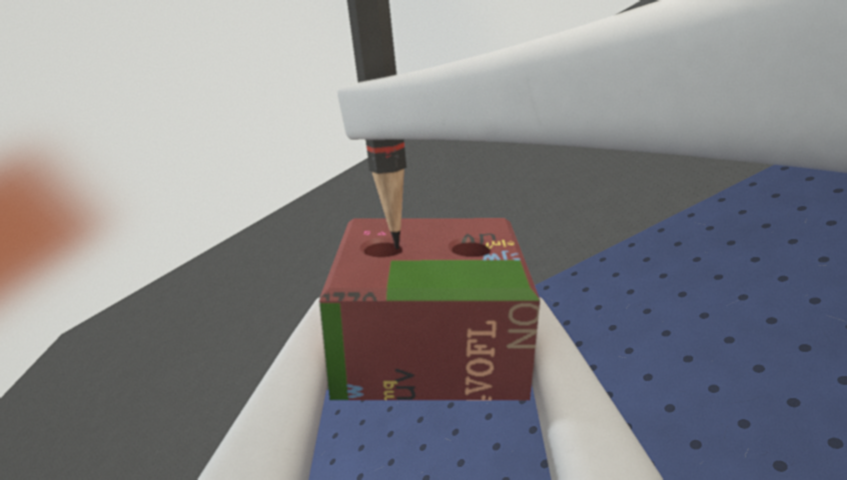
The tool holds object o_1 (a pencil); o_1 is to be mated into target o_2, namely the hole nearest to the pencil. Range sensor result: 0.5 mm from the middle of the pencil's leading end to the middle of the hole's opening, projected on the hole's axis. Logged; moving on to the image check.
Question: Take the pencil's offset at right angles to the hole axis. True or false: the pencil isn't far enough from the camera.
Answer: True

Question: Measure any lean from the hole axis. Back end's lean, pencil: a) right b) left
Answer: b

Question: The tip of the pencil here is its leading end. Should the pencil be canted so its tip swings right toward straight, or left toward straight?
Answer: Left

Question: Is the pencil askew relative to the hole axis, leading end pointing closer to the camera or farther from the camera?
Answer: Closer

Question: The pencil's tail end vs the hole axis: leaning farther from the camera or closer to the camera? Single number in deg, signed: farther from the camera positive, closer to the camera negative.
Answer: 3

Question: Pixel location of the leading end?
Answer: (397, 248)

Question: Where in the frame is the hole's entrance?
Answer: (383, 247)

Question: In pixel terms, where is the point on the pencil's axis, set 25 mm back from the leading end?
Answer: (386, 158)

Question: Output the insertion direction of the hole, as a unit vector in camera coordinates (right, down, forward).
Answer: [0.01, 0.91, 0.41]

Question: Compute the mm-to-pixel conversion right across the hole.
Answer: 3.6

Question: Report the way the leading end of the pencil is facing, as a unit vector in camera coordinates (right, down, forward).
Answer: [0.09, 0.92, 0.37]

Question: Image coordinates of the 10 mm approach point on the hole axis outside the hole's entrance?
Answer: (381, 213)

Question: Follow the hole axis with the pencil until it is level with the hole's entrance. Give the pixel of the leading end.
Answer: (397, 250)
